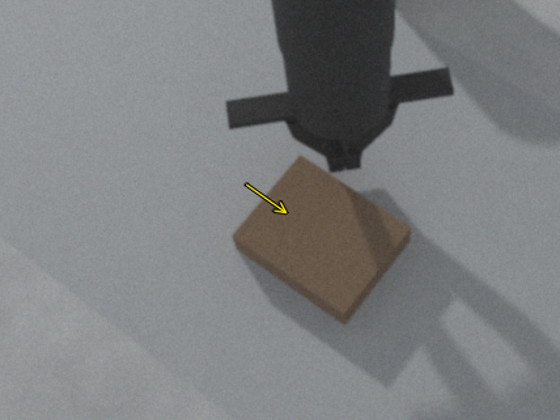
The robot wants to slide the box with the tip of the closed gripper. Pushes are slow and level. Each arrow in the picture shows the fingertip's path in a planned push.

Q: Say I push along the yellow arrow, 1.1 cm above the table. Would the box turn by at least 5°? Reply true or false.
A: false
